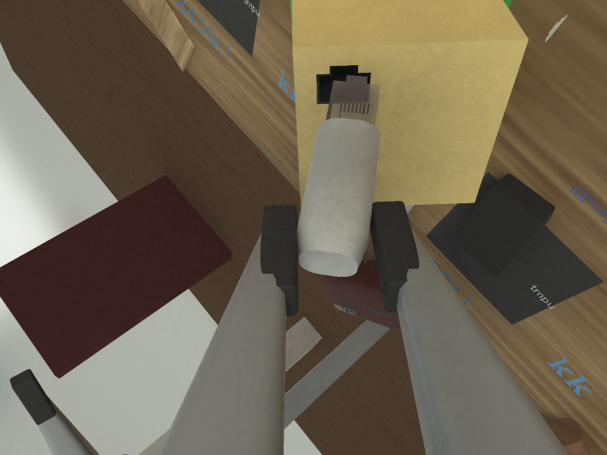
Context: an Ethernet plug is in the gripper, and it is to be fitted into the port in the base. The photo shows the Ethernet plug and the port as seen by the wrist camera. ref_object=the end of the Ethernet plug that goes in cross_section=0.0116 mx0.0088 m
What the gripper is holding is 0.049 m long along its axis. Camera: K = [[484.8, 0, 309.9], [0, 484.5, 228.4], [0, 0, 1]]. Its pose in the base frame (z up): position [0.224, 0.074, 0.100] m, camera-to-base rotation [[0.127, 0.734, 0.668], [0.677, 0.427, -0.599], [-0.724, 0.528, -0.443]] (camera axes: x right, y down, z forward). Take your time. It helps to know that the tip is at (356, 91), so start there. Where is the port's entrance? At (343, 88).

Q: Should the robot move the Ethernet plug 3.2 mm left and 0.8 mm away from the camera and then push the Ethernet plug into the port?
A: No. Swing the Ethernet plug's tail end 13° right and 10° toward the camera, pivoting on its tip. Then make that move, and guide it straight in.

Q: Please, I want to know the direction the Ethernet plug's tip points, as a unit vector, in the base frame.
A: [-0.29, -0.54, -0.79]

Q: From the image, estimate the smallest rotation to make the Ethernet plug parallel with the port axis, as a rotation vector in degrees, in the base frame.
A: [-12, -6, 9]

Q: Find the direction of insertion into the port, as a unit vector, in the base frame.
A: [-0.11, -0.73, -0.67]
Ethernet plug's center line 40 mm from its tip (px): (333, 227)
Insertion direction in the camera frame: [-0.03, -0.75, 0.66]
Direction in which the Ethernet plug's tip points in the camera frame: [0.16, -0.86, 0.48]
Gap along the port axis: 3.6 mm
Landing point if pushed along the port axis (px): (355, 83)
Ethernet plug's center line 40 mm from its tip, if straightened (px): (374, 204)
